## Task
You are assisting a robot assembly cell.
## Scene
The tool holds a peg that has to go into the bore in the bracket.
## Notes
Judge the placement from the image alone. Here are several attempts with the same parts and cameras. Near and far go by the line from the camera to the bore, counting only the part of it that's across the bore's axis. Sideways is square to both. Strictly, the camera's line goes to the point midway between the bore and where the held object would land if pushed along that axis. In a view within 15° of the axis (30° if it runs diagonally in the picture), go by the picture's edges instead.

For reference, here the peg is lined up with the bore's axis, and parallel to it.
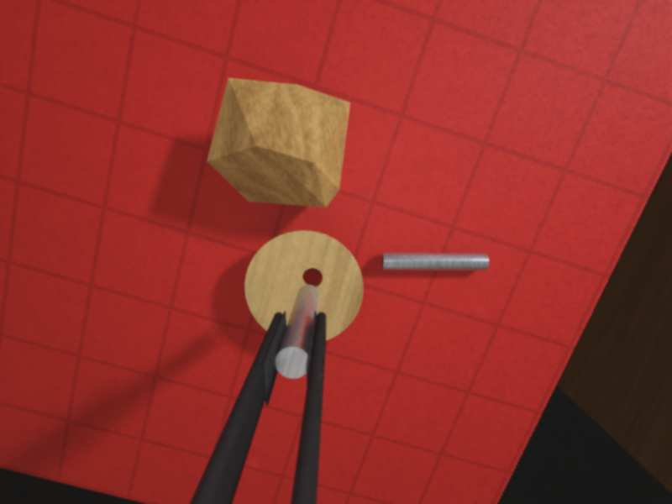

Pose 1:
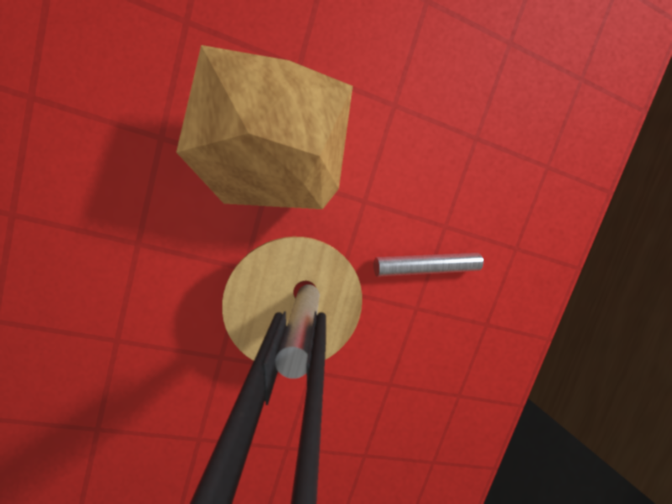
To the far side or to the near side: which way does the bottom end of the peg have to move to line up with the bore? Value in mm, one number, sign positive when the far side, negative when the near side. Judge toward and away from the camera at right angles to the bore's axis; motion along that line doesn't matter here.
-1.6
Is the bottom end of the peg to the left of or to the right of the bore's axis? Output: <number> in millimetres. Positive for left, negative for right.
-0.8
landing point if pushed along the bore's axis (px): (308, 294)

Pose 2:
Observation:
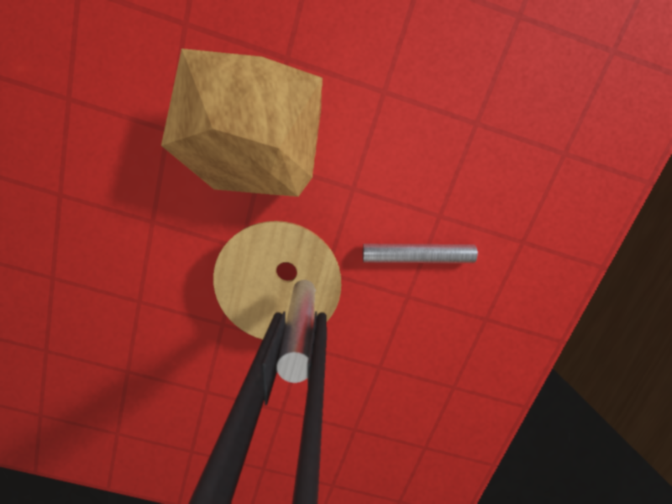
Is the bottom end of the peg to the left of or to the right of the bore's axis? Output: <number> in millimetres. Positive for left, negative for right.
-9.8
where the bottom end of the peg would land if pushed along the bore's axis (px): (306, 277)

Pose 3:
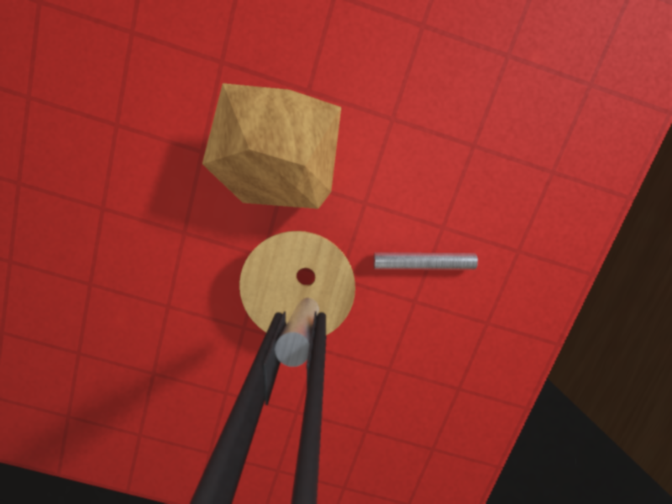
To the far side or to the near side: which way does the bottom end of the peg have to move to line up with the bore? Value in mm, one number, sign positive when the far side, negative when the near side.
-3.6
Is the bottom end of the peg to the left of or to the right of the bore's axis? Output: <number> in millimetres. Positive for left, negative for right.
-4.5
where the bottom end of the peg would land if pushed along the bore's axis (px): (312, 286)

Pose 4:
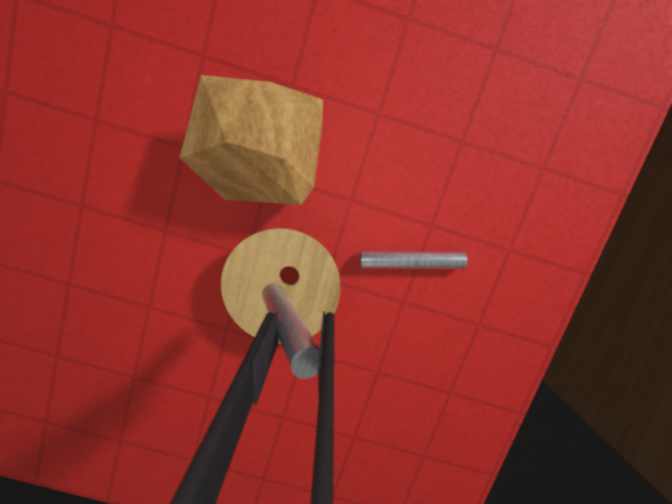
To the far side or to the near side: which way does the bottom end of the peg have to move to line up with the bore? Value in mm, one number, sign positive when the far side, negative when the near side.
-1.6
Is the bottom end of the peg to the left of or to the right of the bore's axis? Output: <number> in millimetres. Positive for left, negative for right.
2.7
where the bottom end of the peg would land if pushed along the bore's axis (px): (282, 276)

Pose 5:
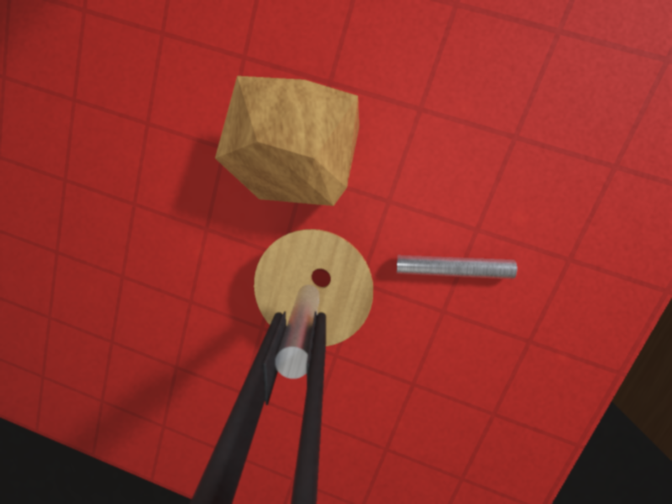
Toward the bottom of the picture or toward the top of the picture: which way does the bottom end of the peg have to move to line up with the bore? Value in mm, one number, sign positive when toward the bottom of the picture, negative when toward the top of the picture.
-1.4
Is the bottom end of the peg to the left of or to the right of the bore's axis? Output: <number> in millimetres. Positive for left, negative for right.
0.8
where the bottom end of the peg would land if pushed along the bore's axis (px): (319, 281)

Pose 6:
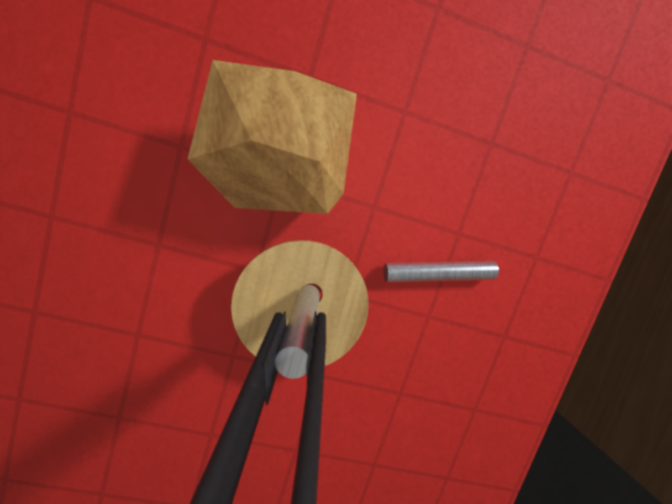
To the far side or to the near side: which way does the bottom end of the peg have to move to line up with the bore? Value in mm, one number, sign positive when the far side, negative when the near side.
0.9
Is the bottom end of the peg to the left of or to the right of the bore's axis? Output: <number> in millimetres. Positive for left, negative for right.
1.2
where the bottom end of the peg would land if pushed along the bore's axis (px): (308, 292)

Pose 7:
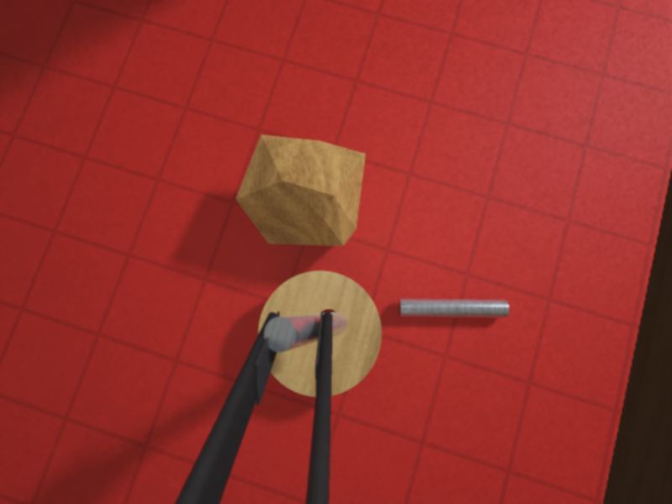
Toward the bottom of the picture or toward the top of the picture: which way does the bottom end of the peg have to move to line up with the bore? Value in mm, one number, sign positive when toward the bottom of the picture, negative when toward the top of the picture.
-0.1
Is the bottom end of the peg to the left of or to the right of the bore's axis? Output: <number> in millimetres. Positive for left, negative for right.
-4.0
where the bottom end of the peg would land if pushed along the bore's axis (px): (337, 319)
